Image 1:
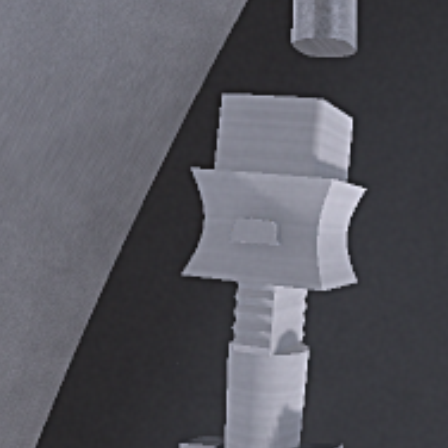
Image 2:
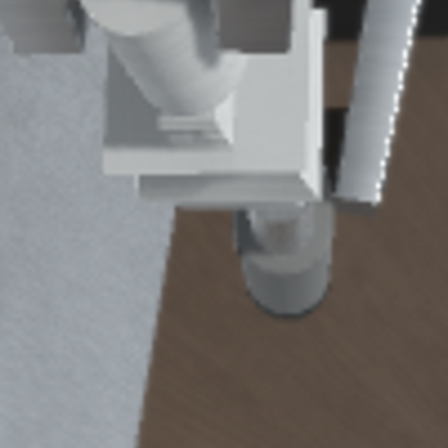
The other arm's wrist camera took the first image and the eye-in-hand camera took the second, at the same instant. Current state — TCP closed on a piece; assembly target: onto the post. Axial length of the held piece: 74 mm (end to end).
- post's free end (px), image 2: [279, 170]
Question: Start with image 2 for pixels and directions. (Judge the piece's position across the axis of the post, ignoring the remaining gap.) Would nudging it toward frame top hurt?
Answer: Yes
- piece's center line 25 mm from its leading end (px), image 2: [215, 81]
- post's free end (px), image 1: [324, 47]
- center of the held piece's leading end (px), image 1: [291, 106]
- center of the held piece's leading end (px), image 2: [242, 126]
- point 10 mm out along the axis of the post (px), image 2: [278, 155]
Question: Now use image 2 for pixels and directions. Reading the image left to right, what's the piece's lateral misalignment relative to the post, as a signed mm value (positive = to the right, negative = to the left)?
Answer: -5.1 mm
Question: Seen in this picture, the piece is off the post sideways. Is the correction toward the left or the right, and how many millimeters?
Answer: Toward the right, 5.1 mm
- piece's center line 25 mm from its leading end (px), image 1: [277, 242]
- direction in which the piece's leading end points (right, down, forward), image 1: [0.09, -1.00, -0.02]
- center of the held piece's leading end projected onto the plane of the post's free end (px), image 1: [292, 44]
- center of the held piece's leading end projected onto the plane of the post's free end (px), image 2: [245, 144]
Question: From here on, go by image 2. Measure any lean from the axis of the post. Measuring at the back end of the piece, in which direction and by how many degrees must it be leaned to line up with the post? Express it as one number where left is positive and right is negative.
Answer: -5.5°
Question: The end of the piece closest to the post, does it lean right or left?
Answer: It leans right.
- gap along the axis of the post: 11.6 mm
